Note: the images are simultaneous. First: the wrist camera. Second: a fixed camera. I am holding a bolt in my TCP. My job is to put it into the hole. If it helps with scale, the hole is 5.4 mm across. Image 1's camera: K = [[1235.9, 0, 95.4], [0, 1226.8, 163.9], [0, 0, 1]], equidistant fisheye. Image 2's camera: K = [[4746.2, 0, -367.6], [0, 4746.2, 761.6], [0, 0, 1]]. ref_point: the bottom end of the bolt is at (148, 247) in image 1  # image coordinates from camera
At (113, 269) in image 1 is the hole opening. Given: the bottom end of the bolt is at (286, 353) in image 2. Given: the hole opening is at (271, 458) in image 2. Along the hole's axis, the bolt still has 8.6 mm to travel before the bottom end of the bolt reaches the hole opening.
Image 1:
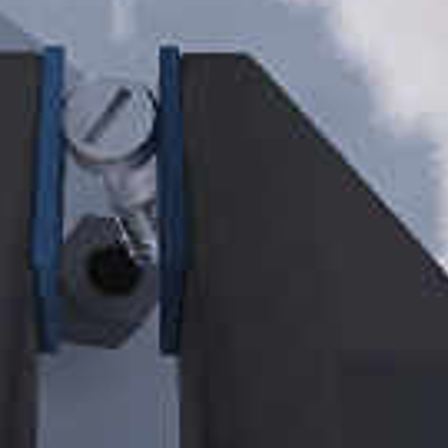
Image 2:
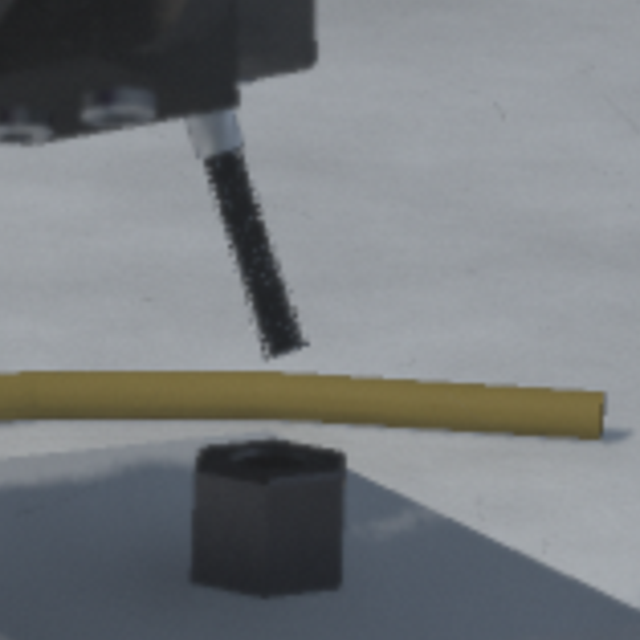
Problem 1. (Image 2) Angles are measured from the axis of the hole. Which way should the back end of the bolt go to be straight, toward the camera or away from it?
Toward the camera, by 10°.
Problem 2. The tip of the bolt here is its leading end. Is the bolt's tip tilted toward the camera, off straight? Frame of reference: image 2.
Yes.
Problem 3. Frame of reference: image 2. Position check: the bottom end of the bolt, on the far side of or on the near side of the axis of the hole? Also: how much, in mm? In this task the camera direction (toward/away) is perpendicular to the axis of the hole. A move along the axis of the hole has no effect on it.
Near side, 0.8 mm
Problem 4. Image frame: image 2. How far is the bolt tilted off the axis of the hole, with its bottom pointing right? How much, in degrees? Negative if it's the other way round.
20
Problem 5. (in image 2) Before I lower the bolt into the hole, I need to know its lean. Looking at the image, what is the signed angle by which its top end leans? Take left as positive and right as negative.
20°
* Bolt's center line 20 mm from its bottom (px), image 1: (124, 169)
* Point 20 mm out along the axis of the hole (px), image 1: (173, 201)
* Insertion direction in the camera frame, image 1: [-0.25, 0.38, 0.89]
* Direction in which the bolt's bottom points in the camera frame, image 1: [0.14, 0.38, 0.91]
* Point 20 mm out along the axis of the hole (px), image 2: (281, 205)
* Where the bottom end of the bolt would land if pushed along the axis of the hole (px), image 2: (281, 461)
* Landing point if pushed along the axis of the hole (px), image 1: (124, 273)
